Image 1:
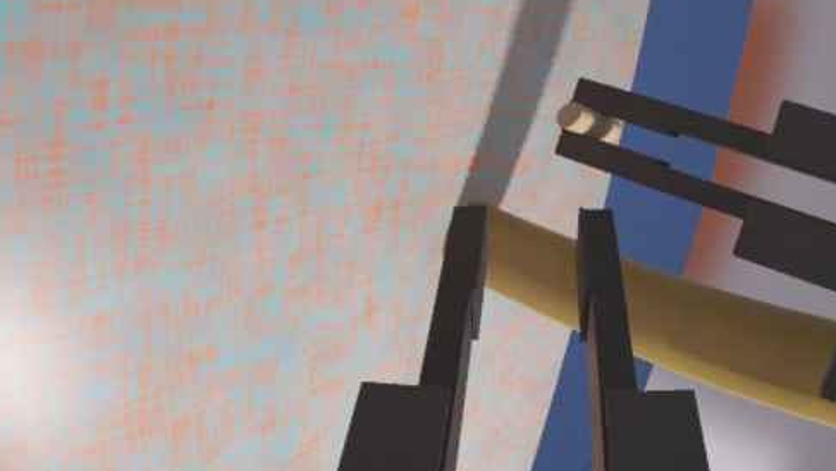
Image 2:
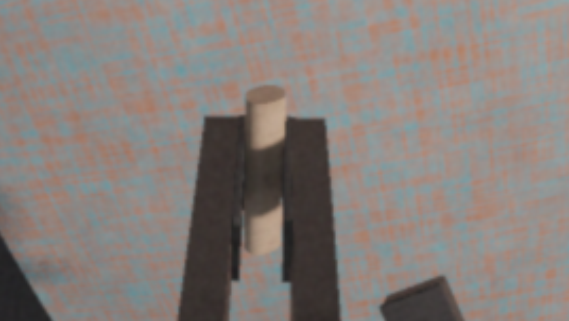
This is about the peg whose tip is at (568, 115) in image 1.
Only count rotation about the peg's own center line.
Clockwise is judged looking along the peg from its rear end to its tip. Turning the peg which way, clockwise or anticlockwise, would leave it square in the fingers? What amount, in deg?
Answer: 28° clockwise

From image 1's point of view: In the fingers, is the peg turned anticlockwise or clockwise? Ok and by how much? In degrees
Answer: 28° clockwise

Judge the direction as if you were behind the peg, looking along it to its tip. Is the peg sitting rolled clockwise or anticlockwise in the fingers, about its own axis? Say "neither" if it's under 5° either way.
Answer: anticlockwise
